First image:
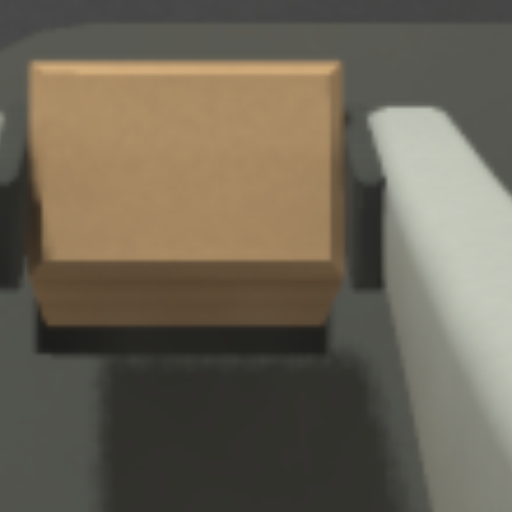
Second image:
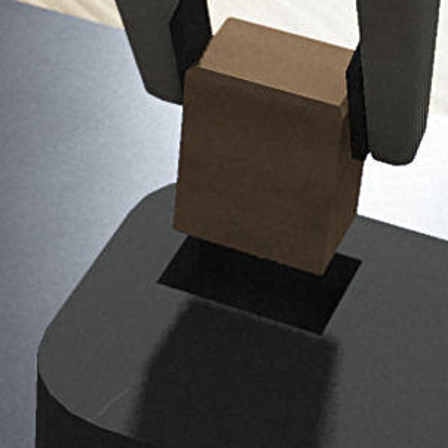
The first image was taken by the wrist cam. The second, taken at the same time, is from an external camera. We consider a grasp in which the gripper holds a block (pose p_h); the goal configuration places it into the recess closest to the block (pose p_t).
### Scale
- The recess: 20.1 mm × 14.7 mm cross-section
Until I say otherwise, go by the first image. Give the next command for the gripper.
It's lined up and straight, so slide it straight in.
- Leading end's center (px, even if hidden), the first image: (184, 231)
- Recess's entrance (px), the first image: (184, 246)
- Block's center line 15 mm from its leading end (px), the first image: (185, 191)
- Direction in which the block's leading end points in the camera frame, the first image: [-0.01, 0.18, 0.98]
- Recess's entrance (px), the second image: (260, 271)
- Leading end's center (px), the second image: (265, 226)
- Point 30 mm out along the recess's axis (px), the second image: (283, 60)
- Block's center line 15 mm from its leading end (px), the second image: (277, 121)
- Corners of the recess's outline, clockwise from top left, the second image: (203, 211), (363, 260), (321, 335), (156, 282)
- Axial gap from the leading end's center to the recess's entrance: 6.8 mm
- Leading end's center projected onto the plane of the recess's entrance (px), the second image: (260, 271)
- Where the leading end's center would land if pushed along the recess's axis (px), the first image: (184, 247)
